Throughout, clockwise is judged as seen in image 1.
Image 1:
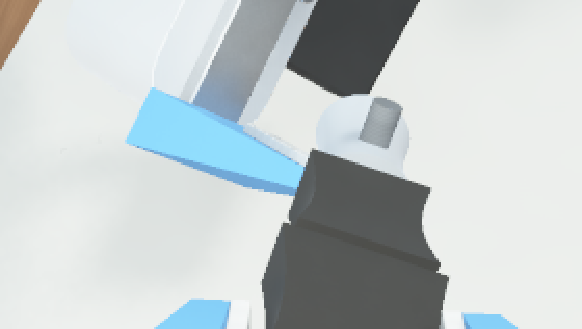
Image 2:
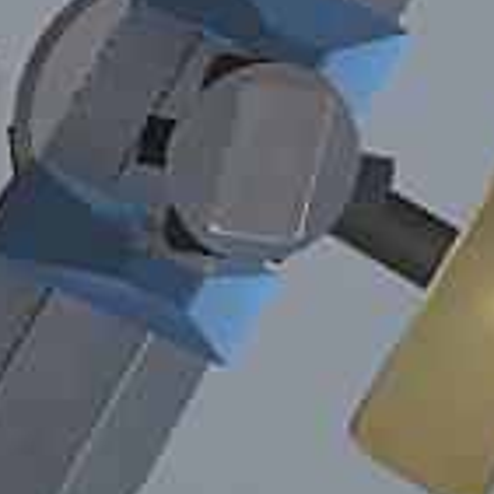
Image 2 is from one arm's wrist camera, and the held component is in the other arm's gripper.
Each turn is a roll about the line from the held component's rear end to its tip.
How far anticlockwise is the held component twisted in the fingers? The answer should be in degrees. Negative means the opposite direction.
-15

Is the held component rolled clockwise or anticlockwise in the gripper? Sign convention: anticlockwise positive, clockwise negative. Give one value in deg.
-15
